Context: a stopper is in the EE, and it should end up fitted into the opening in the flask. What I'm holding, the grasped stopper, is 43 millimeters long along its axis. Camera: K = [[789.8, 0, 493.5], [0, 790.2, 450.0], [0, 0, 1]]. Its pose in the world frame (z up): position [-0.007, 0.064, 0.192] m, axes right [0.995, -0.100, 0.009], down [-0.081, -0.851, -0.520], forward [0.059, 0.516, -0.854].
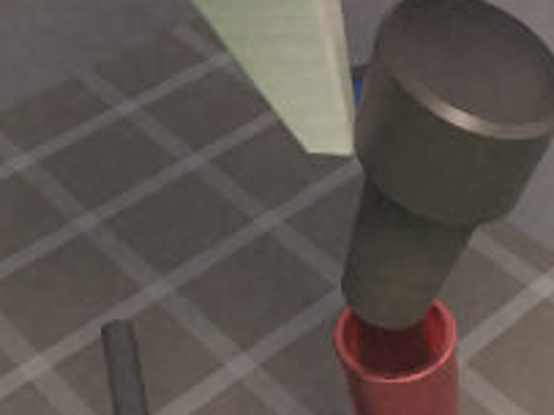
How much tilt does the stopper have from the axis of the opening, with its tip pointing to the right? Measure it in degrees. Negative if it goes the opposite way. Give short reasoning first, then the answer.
Tip at [386, 291]
30 mm back along its center line: [445, 144]
If it were straight, that would be at [359, 123]
The difference has a component of 81.4 px to the right
At about 8.06 px/mm, that's 81.4 / 8.06 = 10.1 mm
Its rear end leans asin(10.1 / 30) = 20° that way, so its tip points to the left
Answer: -20
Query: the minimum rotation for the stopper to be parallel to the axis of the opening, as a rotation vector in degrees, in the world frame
[-5, -20, 0]
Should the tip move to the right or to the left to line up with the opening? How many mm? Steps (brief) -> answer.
Tip at [386, 291], opening at [394, 331]
Gap along the axis ≈ 7.3 mm
Pushed straight in, it lands at [390, 322]
Its miss has a component of 2.2 px to the left
Scale that way ≈ 6.16 px/mm
Offset = 2.2 / 6.16 = 0.4 mm
Answer: 0.4 mm right
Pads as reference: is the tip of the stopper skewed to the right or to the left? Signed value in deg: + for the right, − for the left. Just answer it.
-21
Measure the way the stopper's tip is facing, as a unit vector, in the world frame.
[-0.34, 0.08, -0.94]
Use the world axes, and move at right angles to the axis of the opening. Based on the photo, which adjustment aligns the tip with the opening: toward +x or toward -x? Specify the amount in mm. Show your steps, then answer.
Move to the right ≈ 0.4 mm, along [1.00, 0.08, 0.00]
Move away from the viewer ≈ -2.0 mm, along [-0.08, 1.00, 0.00]
x: 0.4 × 1.0 + -2.0 × -0.08 = 0.6 mm
Answer: 0.6 mm +x
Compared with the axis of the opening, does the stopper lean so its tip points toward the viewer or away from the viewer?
away
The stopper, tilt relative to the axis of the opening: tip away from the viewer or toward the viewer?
away
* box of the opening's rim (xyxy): [342, 292, 446, 373]
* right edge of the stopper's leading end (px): [428, 295]
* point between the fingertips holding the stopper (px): [458, 144]
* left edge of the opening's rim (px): [342, 338]
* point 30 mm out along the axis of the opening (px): [371, 181]
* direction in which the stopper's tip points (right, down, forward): [-0.36, 0.45, 0.82]
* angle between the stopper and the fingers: 21°
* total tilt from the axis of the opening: 21°
